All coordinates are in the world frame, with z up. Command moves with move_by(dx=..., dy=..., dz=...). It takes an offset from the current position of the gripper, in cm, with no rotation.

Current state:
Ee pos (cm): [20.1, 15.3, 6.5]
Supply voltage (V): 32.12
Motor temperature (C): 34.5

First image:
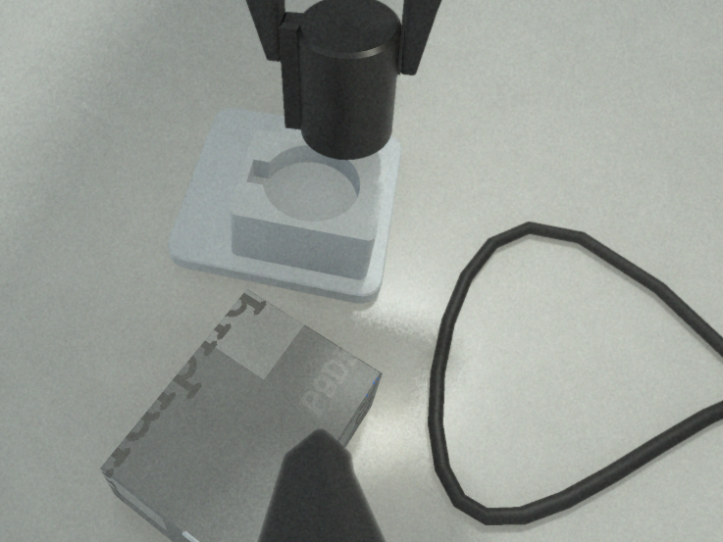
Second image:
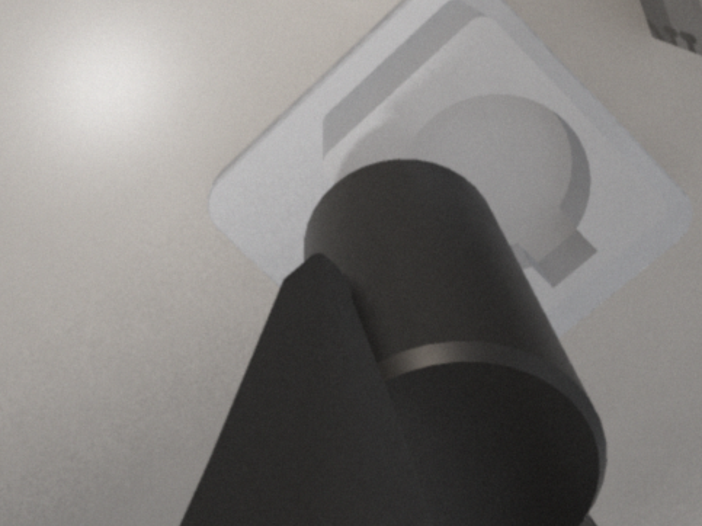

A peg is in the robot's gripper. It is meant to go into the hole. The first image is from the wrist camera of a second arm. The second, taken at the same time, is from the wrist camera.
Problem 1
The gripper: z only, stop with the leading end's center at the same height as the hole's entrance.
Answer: move_by(dx=0.0, dy=0.0, dz=-1.1)
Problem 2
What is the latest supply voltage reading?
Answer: 32.12 V
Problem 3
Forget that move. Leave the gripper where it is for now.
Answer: move_by(dx=0.0, dy=0.0, dz=0.0)
